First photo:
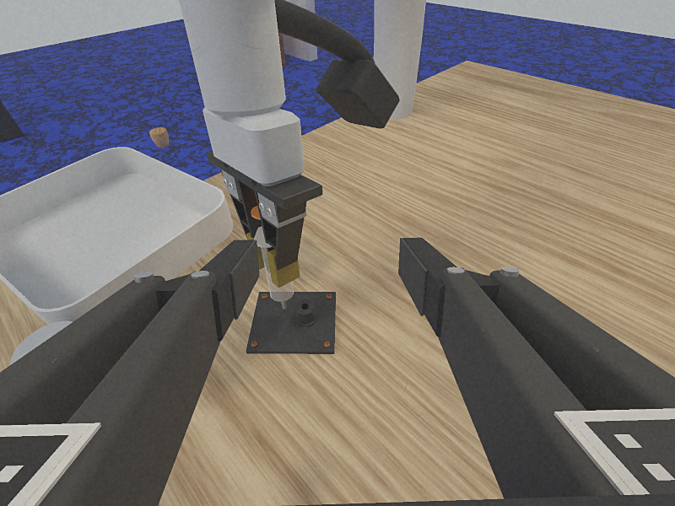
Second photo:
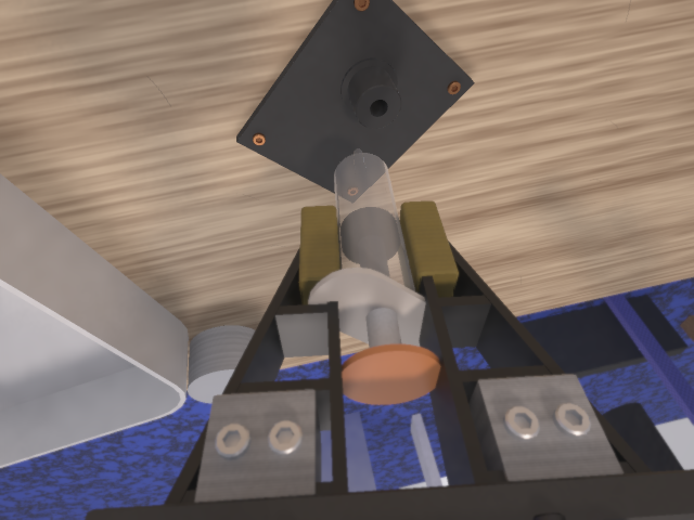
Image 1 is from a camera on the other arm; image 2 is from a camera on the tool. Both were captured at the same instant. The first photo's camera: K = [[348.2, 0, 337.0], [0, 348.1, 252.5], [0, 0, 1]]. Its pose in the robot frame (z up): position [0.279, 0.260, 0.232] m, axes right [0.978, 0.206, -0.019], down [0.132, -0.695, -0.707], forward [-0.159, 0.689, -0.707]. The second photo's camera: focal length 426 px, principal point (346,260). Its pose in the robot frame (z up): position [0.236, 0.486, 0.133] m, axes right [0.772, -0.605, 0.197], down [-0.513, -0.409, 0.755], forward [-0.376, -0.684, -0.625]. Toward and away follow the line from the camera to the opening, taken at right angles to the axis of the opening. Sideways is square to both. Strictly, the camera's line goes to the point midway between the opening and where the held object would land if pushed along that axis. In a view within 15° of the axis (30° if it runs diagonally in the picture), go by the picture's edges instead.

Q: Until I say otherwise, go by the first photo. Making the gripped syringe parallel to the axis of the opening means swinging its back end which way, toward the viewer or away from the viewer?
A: Toward

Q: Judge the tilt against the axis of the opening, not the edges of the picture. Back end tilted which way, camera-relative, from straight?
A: Away from the camera.

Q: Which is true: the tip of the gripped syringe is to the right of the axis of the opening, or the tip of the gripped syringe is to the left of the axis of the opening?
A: Left
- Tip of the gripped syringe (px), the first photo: (284,307)
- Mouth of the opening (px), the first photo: (304,306)
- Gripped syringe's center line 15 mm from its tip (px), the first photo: (281,292)
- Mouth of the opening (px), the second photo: (378,108)
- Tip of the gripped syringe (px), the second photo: (357,152)
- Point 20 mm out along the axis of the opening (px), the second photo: (396,146)
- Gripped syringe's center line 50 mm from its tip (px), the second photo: (373,259)
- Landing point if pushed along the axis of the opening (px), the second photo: (356,147)
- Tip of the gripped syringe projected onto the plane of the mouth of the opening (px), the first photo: (285,310)

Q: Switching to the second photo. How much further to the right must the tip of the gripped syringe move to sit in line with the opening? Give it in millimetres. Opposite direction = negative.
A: 11.3

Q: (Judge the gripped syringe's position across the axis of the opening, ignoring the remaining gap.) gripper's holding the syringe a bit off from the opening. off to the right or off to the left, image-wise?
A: to the left
